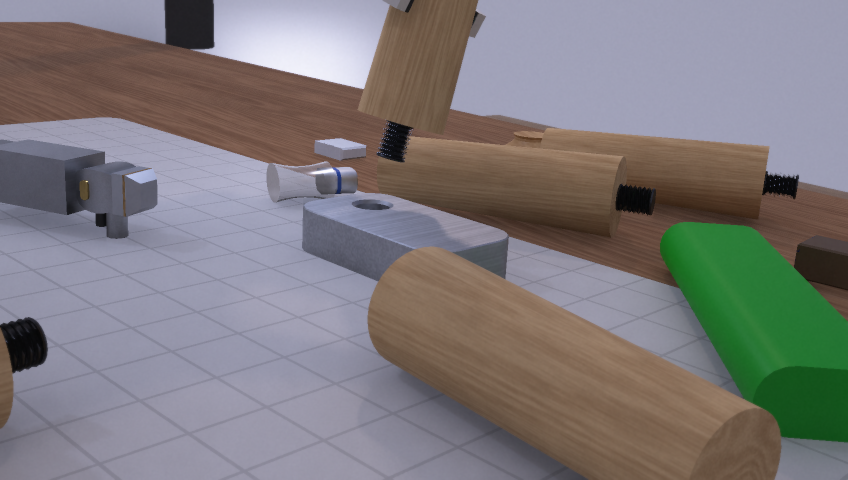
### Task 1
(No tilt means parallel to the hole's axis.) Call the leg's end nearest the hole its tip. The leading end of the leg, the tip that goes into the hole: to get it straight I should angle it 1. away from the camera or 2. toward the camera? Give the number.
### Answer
1
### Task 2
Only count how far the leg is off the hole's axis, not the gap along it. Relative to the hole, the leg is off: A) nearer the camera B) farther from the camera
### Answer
B
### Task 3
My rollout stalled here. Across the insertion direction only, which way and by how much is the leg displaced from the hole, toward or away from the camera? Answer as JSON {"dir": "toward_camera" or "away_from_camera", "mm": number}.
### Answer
{"dir": "away_from_camera", "mm": 6.0}
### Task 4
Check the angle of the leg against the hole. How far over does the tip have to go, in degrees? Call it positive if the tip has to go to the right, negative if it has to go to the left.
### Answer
+13°
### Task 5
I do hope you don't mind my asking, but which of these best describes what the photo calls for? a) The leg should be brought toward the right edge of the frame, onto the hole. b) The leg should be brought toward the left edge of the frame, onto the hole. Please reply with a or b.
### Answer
b
